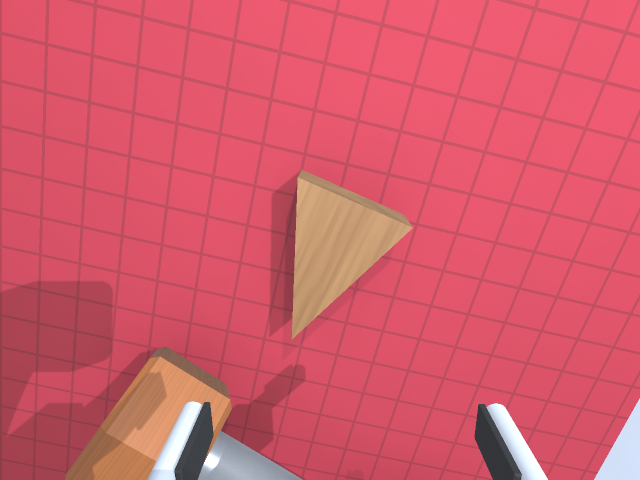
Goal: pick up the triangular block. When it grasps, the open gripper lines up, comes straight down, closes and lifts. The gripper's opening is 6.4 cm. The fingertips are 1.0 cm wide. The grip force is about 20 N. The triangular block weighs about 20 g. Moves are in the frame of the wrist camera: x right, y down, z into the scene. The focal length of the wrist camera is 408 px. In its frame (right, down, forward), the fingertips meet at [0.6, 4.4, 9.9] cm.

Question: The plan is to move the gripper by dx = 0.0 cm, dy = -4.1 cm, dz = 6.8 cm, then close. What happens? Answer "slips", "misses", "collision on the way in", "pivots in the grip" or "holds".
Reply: holds

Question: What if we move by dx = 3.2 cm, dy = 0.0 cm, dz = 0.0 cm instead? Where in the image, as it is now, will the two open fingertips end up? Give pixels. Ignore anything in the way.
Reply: [344, 418] and [609, 420]

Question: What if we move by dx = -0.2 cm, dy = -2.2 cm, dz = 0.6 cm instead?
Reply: [209, 323] and [457, 324]

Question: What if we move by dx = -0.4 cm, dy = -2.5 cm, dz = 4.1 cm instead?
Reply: [231, 294] and [417, 293]

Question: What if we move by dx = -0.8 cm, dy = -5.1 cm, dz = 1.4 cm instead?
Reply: [195, 215] and [426, 214]
